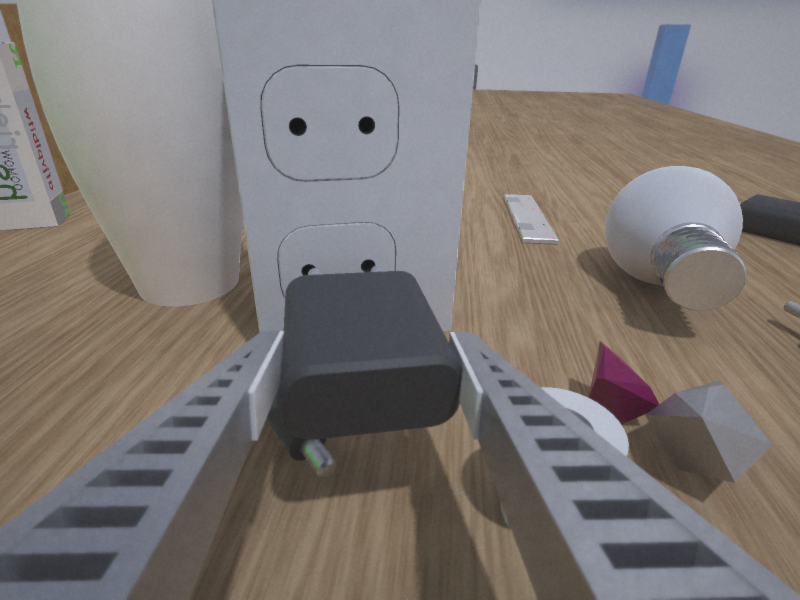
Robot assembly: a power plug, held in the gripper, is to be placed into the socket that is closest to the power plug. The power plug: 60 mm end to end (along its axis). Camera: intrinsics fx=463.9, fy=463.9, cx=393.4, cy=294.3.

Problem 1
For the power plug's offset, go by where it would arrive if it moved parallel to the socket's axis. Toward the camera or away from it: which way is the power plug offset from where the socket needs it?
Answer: Toward
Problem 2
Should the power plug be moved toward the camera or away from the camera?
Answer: away from the camera
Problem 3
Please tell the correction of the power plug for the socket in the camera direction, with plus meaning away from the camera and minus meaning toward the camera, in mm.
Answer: +1.3 mm
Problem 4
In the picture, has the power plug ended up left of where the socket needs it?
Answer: No
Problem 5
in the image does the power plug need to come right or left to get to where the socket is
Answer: left
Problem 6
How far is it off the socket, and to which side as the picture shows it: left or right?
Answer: 1.9 mm to the right
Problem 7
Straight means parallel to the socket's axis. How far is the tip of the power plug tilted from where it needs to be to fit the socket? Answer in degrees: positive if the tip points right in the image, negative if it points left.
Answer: +3°
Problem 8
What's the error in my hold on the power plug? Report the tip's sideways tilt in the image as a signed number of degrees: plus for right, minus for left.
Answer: 3°
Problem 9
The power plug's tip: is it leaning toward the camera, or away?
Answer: away
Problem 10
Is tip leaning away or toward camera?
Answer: away
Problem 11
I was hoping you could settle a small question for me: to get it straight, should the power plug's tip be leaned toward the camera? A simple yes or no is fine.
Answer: Yes
